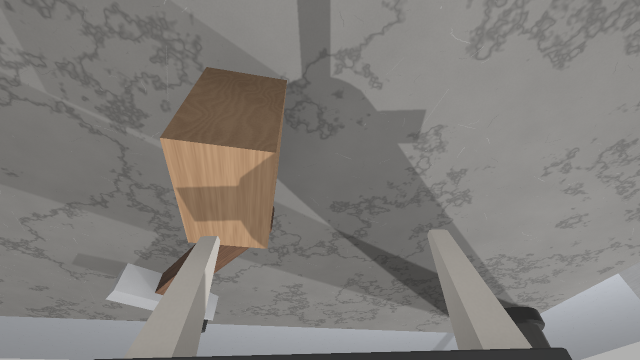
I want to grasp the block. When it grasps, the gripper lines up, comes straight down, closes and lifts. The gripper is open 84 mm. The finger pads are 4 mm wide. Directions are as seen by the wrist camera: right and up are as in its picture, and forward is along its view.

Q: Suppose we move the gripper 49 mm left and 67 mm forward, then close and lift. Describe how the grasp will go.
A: A finger catches its edge, and pushes it aside.

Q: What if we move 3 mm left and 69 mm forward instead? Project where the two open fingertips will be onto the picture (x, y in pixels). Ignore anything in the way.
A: [253, 215] and [383, 212]

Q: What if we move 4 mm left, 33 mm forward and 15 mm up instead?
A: [234, 196] and [396, 191]

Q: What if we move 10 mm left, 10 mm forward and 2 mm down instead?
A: [203, 238] and [396, 232]

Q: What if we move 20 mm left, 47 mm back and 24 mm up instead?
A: [59, 178] and [420, 167]

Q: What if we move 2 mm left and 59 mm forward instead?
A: [250, 218] and [386, 214]

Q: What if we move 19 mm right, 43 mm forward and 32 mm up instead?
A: [280, 163] and [431, 159]

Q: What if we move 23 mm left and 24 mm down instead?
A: [161, 297] and [369, 291]

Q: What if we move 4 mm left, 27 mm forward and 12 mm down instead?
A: [229, 251] and [398, 246]
